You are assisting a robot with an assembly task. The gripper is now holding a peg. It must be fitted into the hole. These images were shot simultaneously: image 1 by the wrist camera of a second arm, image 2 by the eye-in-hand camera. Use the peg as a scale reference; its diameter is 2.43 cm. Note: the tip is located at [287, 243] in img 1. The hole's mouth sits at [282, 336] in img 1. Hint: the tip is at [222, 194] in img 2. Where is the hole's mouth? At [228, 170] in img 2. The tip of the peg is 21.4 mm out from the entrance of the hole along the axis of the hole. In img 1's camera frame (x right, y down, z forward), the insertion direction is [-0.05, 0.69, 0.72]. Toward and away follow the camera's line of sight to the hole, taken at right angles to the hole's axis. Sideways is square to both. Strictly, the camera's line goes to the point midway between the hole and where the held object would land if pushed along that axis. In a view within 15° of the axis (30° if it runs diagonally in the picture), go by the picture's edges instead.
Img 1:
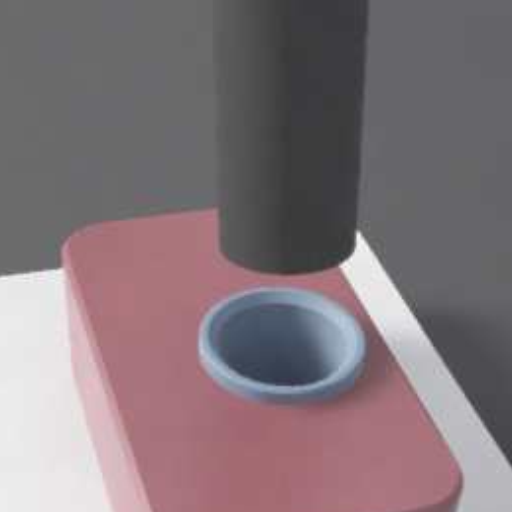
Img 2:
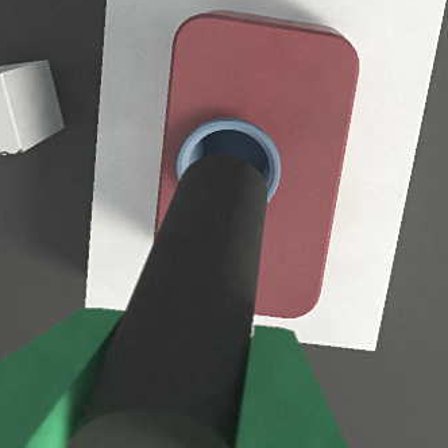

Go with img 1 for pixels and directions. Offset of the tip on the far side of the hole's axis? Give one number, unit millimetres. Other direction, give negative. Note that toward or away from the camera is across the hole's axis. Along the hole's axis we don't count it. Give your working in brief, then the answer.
Img 1: tip at [287, 243], hole at [282, 336]
Img 2: tip at [222, 194], hole at [228, 170]
Let g be the gap along the axis, d the offset away from img 1's camera, and s the offset to the right in img 1
s ≈ -0.8 mm
In img 1 it looks 16.2 mm out along the axis: 0.78 g + 0.63 d = 16.2
In img 2 it looks 6.5 mm out along the axis: 0.33 g + 0.93 d - 0.14 s = 6.5
Solving: g = 21.3 mm, d = -0.7 mm
So: -0.7
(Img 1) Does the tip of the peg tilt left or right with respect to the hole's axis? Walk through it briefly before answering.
Tip at [287, 243]
30 mm back along its center line: [289, 70]
If it were straight, that would be at [302, 82]
The difference has a component of 14.7 px left
At about 6.33 px/mm, that's 14.7 / 6.33 = 2.3 mm
Its rear end leans asin(2.3 / 30) = 4° that way, so its tip points right
So: right
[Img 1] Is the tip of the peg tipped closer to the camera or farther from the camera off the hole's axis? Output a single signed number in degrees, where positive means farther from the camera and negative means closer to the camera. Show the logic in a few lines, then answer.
If it were straight, the peg would be seen about 56° from end-on
It's seen about 65° from end-on
Its rear end leans 65 - 56 = 9° farther from the camera, so its tip points closer to the camera
So: -9
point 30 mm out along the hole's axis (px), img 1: [296, 199]
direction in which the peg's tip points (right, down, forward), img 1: [0.01, 0.80, 0.61]
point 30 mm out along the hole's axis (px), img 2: [214, 206]
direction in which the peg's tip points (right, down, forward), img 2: [-0.03, -0.39, 0.92]
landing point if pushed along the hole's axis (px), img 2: [231, 169]
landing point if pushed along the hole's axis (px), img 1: [278, 338]
